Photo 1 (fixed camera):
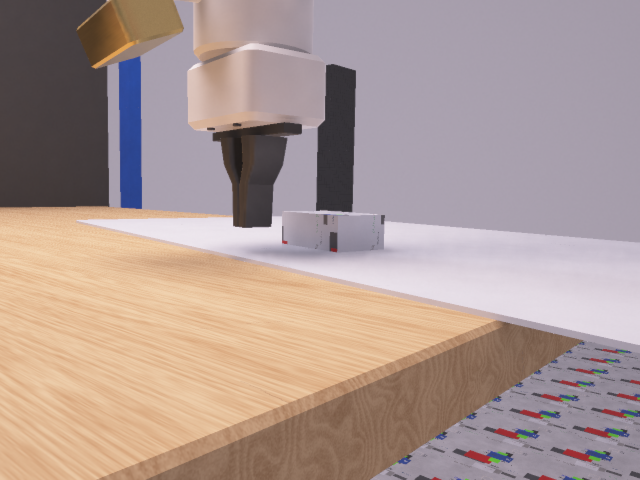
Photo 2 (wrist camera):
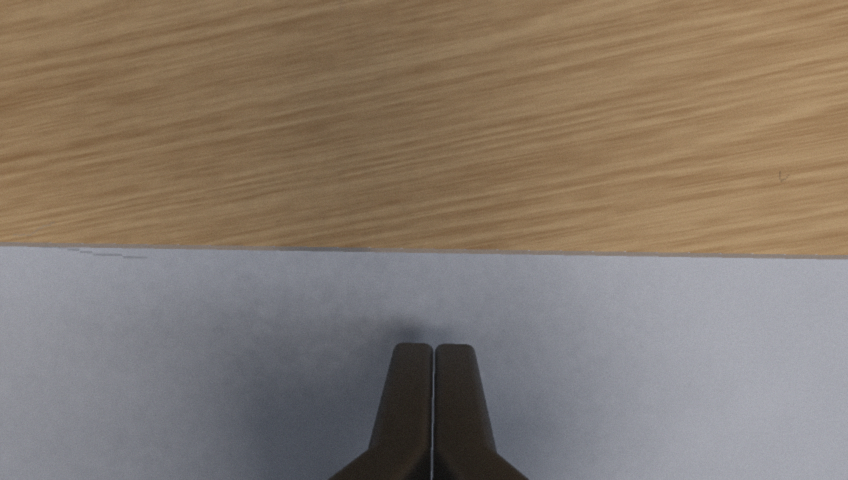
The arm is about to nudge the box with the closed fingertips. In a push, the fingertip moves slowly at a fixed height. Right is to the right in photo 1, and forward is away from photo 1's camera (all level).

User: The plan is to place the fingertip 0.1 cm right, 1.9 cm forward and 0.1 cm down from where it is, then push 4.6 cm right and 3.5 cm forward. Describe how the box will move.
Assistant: It slides, and turns clockwise by about 35° (seen from above).
